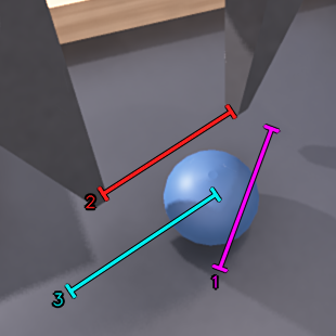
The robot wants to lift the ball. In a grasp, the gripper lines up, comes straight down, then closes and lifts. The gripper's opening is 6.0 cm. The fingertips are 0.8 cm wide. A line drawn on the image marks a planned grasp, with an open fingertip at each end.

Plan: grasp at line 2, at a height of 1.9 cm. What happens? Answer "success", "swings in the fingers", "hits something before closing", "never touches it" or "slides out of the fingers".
never touches it
